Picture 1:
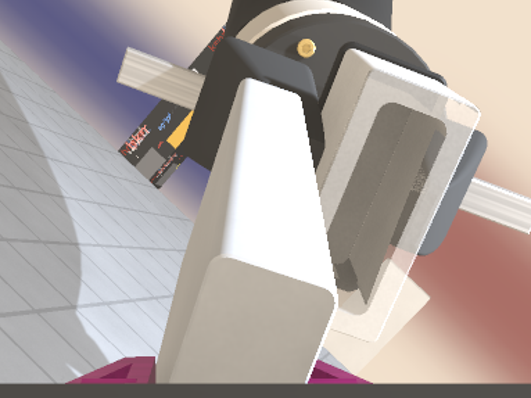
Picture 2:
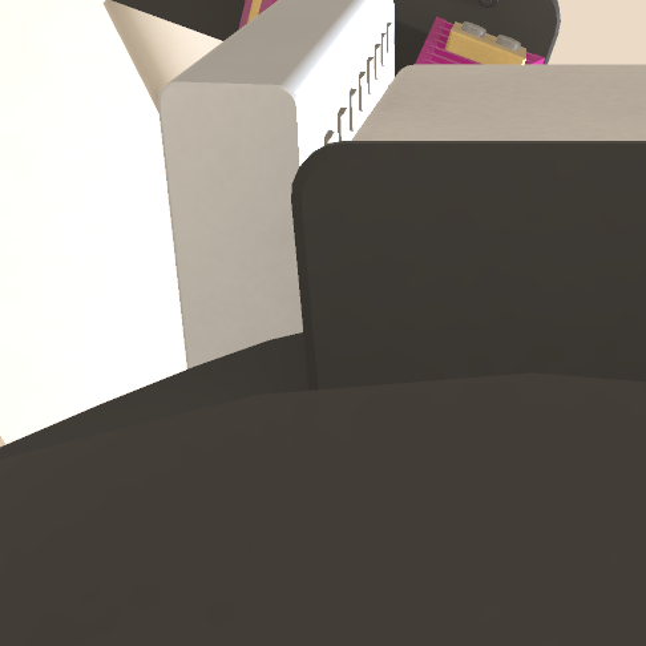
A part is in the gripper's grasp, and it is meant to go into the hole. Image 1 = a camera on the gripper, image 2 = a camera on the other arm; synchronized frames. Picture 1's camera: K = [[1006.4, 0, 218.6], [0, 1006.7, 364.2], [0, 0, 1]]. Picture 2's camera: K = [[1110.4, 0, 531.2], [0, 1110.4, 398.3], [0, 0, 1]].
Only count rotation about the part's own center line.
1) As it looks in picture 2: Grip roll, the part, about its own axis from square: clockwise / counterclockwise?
counterclockwise
